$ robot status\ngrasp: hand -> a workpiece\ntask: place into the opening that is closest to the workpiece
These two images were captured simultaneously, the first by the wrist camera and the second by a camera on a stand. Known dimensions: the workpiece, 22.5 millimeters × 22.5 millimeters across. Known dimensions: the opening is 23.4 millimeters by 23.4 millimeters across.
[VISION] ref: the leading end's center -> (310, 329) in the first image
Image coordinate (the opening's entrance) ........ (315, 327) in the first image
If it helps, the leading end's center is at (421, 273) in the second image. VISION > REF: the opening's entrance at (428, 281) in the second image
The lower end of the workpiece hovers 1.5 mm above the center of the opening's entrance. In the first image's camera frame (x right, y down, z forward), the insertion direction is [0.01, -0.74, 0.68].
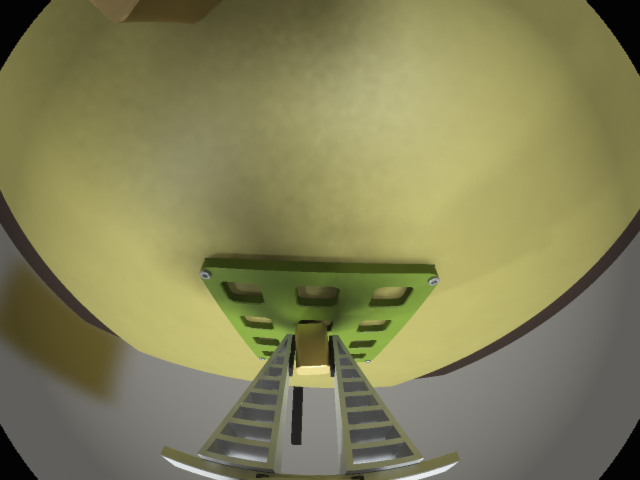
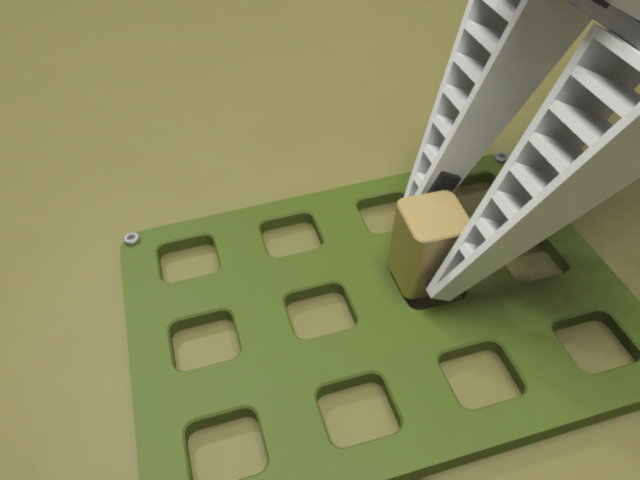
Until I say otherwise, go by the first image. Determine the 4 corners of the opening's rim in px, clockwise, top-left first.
(299, 320), (332, 321), (330, 332), (300, 332)
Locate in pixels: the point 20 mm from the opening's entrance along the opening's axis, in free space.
(315, 352)
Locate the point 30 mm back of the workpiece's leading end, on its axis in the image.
(313, 368)
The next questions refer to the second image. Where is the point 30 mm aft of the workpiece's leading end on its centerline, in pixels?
(434, 218)
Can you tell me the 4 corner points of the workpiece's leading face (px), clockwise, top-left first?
(385, 258), (435, 248), (458, 288), (406, 300)
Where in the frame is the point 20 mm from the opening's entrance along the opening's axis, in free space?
(433, 243)
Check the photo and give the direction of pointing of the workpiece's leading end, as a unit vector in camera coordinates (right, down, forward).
[-0.03, 0.68, 0.73]
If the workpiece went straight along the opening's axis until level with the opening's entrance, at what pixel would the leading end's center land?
(421, 275)
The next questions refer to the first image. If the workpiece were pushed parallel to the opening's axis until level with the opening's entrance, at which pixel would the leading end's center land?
(310, 327)
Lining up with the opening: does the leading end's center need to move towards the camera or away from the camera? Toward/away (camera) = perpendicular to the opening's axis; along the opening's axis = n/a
towards
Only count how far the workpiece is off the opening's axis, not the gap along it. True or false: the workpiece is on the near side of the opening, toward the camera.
False
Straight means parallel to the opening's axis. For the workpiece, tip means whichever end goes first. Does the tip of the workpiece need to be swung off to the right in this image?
Yes.
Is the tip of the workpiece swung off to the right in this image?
No.
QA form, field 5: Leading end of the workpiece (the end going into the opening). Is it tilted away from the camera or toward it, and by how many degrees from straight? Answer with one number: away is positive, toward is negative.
3°
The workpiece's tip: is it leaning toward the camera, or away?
away
